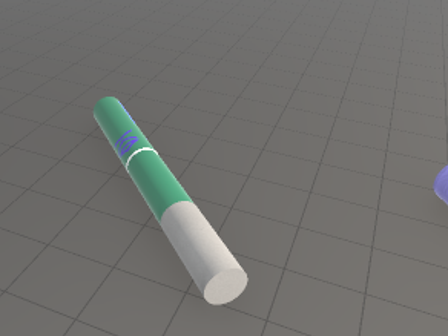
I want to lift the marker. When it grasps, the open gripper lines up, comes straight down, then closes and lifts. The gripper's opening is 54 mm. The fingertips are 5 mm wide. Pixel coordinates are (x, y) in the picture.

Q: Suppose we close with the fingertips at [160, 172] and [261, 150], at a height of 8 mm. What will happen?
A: A finger hits the marker on the way in.
